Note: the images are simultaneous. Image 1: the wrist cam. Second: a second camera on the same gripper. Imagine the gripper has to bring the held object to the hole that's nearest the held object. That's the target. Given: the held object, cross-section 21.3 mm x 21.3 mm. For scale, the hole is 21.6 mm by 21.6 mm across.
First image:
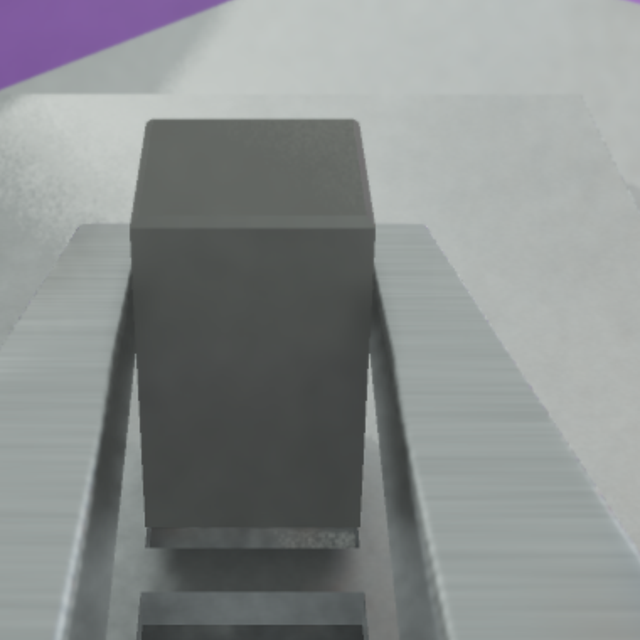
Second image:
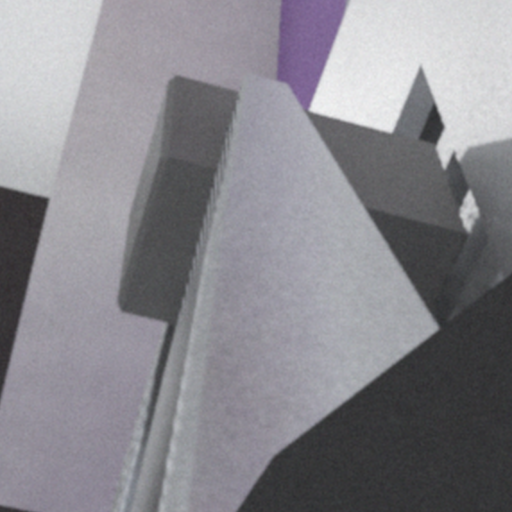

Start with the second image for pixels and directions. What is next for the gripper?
It's lined up and straight, so guide it straight in.

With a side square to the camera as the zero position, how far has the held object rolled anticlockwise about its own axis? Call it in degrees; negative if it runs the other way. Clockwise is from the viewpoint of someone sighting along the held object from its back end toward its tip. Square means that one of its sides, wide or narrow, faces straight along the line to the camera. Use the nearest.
-29.9
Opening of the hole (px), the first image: (252, 478)
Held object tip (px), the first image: (252, 464)
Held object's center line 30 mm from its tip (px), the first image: (252, 218)
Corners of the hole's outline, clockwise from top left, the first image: (157, 416), (347, 416), (360, 548), (144, 548)
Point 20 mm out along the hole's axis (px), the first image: (252, 322)
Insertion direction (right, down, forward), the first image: [0.00, 0.86, 0.51]
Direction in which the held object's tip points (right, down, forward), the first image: [0.00, 0.86, 0.51]
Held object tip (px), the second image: (422, 258)
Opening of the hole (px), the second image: (436, 262)
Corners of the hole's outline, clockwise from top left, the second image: (453, 148), (488, 239), (417, 383), (393, 281)
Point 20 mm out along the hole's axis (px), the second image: (283, 223)
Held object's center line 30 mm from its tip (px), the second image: (189, 199)
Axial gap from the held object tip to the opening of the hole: 2 mm
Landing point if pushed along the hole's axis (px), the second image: (436, 261)
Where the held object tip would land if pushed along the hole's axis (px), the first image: (252, 477)
